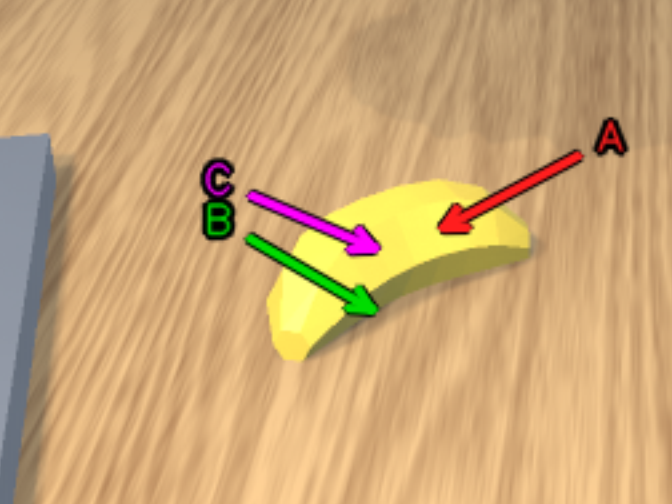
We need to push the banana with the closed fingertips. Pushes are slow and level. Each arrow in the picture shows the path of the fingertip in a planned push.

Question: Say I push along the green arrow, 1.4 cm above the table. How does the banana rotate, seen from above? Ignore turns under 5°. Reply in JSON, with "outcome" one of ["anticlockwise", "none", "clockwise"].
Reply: {"outcome": "anticlockwise"}
